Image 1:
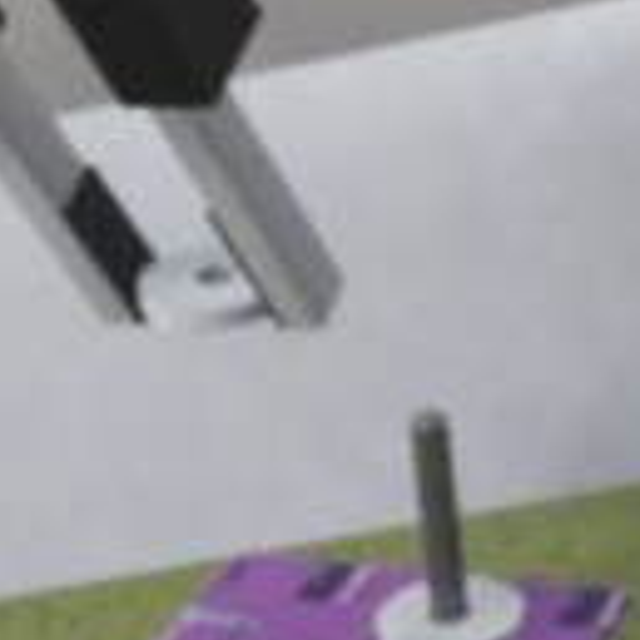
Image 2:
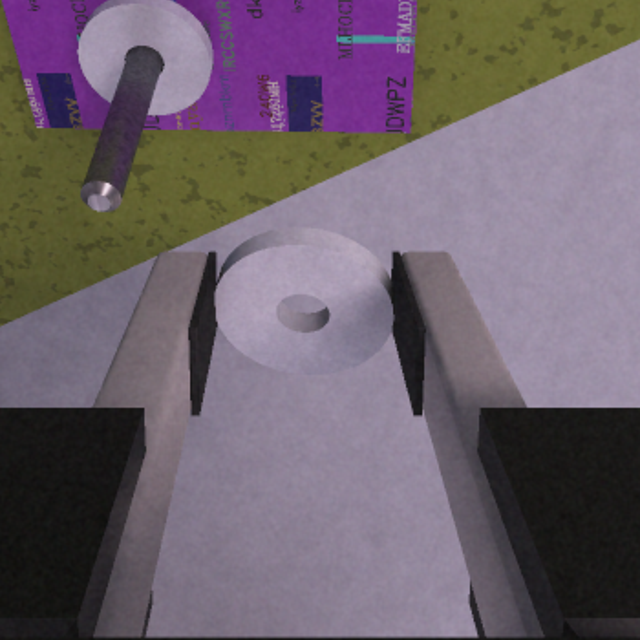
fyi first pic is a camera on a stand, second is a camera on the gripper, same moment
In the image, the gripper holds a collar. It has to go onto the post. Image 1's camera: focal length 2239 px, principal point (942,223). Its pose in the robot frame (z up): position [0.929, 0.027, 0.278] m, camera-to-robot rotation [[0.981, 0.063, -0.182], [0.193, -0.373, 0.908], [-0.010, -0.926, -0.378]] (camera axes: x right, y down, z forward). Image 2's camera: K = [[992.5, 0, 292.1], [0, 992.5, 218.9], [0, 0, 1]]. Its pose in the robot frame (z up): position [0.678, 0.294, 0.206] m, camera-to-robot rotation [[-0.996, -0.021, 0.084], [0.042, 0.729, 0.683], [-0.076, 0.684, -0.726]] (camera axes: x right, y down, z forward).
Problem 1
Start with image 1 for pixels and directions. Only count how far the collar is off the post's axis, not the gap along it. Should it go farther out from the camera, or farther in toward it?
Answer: Farther in toward the camera, 20 mm.
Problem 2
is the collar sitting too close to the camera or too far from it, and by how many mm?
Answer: too far from the camera, 20 mm
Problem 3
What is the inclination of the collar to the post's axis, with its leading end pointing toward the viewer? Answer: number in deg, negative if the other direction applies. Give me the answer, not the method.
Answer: -4
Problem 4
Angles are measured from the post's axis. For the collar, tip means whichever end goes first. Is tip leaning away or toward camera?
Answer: away
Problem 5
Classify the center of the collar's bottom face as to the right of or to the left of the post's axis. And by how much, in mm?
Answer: 39 mm left
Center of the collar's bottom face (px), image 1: (221,295)
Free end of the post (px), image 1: (427,412)
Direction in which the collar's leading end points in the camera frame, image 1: [0.00, 0.90, 0.44]
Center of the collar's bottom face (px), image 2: (305,294)
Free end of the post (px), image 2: (98,202)
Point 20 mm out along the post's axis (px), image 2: (75,273)
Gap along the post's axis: 25 mm
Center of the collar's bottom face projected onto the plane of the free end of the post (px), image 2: (313,202)
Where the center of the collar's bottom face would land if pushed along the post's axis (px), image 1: (236,398)
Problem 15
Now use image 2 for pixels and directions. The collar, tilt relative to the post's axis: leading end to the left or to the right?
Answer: Right
